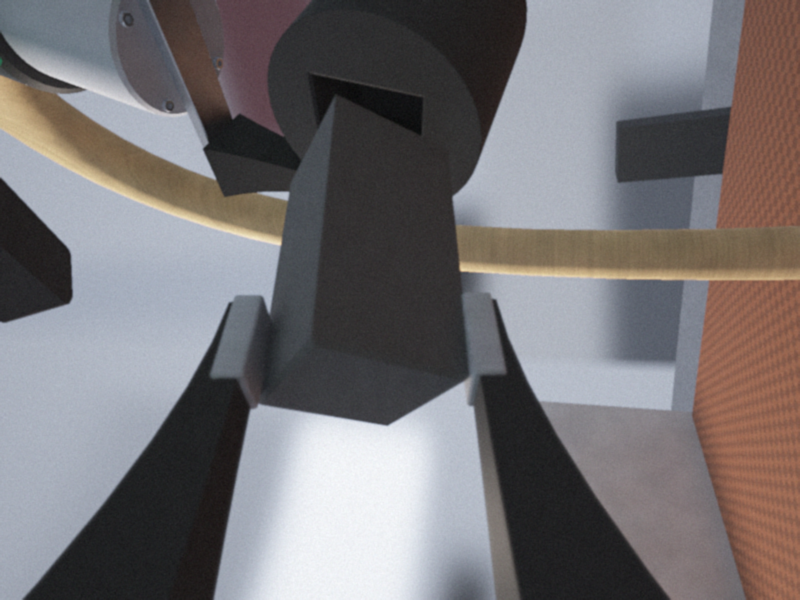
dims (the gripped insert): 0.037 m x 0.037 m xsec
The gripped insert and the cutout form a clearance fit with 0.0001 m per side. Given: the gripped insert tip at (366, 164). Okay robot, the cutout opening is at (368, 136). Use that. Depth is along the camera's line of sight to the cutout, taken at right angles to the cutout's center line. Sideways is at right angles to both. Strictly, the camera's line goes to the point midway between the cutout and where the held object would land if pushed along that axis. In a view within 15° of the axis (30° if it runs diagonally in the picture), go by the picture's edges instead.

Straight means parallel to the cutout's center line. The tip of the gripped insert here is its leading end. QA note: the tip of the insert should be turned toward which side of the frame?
Right

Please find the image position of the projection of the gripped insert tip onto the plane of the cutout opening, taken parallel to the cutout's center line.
(384, 132)

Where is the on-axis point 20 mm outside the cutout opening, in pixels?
(346, 175)

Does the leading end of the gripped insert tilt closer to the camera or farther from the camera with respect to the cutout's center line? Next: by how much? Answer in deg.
farther, 10°

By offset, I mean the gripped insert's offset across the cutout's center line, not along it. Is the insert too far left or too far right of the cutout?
right

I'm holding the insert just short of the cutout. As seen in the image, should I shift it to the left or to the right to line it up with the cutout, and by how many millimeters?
To the left, 3.8 mm

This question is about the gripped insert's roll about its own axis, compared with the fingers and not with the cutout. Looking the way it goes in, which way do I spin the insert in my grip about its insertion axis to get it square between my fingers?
Counterclockwise

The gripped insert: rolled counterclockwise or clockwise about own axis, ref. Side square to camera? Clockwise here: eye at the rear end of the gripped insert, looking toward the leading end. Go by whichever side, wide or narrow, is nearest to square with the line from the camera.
clockwise

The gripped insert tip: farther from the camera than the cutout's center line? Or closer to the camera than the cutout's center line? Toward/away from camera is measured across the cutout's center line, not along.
closer

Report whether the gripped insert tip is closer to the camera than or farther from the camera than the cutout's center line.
closer

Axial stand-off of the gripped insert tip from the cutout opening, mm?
16.3 mm

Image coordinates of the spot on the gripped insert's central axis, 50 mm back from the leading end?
(361, 295)

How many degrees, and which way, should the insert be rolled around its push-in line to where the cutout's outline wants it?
30° counterclockwise.

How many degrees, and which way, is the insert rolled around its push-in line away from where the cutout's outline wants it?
30° clockwise.

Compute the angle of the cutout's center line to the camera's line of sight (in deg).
45°
